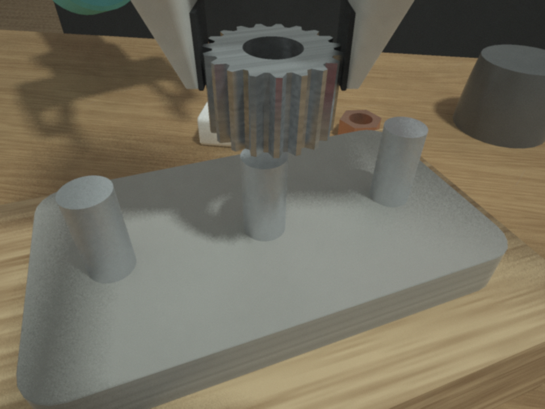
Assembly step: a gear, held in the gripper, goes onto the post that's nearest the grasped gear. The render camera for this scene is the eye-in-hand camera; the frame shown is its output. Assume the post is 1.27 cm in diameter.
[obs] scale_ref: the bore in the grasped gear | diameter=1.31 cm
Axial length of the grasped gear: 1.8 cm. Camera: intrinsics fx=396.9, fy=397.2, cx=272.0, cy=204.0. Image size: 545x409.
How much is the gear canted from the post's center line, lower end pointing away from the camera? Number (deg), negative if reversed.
+2
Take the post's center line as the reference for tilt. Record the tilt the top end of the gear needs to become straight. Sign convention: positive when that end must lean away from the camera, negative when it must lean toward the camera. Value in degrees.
2°
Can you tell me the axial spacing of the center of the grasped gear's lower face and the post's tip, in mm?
11 mm
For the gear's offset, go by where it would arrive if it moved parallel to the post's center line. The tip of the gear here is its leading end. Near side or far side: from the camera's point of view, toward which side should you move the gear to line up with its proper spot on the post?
Far side
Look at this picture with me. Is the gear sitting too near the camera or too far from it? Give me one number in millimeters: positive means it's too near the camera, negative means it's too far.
+2 mm
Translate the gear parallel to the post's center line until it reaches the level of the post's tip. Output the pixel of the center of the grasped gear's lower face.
x=271, y=160
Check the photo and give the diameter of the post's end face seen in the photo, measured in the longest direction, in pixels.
48 px
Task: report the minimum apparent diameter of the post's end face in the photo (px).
26 px
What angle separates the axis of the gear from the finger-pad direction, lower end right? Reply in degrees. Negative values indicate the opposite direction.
-1
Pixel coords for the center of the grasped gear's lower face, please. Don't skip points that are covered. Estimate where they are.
x=271, y=122
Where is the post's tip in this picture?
x=264, y=155
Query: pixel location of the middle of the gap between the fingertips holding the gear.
x=272, y=79
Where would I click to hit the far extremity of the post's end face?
x=264, y=142
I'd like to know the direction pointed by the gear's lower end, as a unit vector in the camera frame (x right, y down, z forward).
[-0.02, 0.74, 0.67]
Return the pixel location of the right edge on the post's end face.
x=288, y=155
